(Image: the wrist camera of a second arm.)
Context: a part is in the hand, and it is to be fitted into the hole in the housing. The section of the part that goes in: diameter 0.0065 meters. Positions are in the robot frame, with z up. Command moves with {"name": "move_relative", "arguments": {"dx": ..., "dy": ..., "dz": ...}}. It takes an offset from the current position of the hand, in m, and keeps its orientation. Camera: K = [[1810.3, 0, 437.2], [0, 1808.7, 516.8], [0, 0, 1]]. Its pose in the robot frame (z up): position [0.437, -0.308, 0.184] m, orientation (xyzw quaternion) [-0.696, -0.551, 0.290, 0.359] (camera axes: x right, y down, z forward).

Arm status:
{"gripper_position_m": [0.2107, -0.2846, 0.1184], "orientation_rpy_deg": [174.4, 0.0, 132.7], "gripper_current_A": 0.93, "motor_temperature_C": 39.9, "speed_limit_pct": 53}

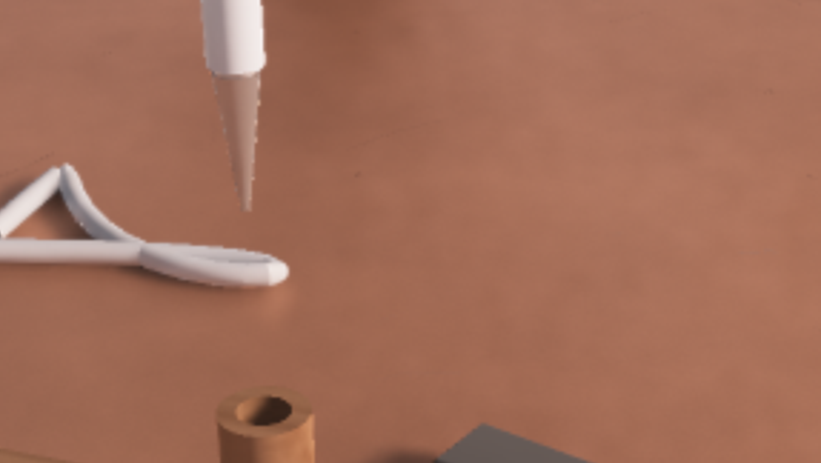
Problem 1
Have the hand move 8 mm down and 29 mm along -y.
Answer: {"name": "move_relative", "arguments": {"dx": 0.0000, "dy": -0.0290, "dz": -0.0080}}
